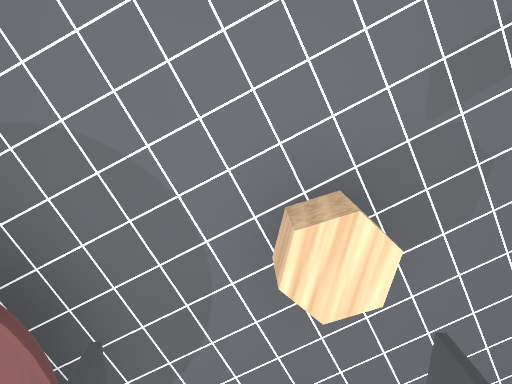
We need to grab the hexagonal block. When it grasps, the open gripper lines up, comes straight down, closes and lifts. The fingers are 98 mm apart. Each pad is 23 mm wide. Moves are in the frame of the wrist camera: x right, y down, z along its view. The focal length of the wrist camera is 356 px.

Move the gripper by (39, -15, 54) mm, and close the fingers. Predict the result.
It's held firmly, and lifts cleanly.

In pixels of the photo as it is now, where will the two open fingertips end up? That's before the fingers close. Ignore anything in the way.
(243, 278) and (455, 274)
